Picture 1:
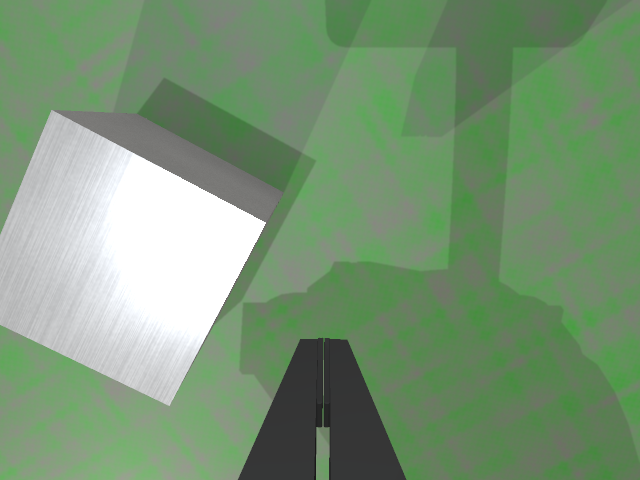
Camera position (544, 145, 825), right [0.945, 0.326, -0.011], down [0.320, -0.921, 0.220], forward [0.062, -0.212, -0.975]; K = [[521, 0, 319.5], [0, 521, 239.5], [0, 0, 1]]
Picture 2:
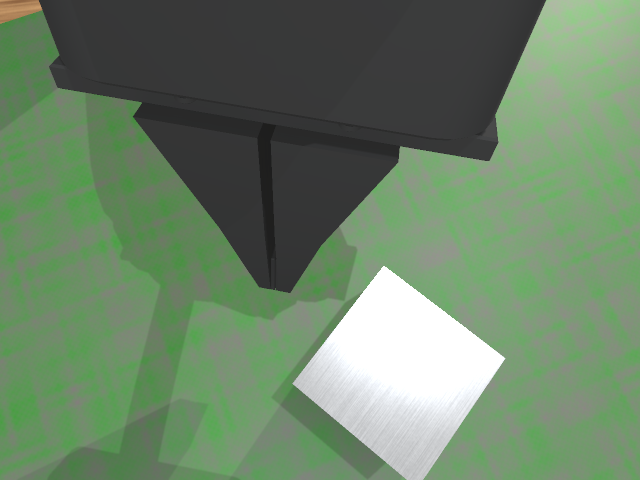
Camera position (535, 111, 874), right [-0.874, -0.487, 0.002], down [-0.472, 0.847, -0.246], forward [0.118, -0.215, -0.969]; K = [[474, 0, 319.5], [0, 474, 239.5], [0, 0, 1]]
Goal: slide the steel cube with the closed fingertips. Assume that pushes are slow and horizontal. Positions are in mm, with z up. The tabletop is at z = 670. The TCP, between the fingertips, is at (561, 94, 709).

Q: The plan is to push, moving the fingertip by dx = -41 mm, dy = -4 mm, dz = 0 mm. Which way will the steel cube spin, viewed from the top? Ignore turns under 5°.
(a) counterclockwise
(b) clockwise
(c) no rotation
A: b

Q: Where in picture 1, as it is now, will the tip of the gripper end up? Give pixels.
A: (155, 312)

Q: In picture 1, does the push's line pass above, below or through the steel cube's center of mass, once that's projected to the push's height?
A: Below it
